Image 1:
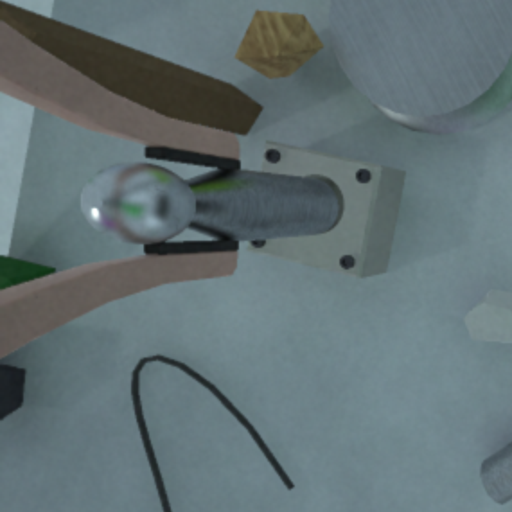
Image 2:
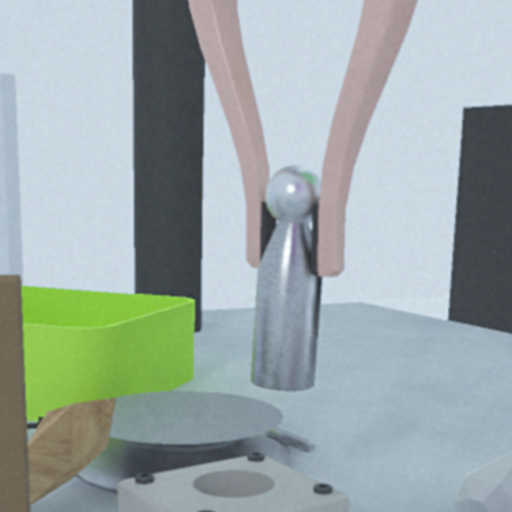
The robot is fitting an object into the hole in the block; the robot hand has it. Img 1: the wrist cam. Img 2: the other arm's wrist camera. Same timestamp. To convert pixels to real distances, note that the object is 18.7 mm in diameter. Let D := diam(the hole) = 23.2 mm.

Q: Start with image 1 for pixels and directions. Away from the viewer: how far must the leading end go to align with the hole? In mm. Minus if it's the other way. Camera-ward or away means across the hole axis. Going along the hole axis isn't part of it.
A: 17
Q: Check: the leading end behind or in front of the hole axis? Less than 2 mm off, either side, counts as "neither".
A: in front
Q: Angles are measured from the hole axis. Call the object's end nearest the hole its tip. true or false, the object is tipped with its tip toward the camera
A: false
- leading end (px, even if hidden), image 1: (311, 206)
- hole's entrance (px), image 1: (315, 204)
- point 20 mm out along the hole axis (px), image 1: (276, 201)
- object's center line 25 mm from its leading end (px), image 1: (251, 205)
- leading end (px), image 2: (282, 384)
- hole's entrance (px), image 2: (234, 483)
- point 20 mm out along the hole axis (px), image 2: (235, 415)
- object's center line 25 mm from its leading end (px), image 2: (288, 298)
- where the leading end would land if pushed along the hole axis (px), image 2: (279, 470)
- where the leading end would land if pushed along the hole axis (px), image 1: (358, 209)
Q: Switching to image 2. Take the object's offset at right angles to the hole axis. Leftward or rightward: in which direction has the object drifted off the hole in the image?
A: Rightward
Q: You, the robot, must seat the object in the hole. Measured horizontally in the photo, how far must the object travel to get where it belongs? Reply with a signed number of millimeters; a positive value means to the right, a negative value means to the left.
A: -13 mm
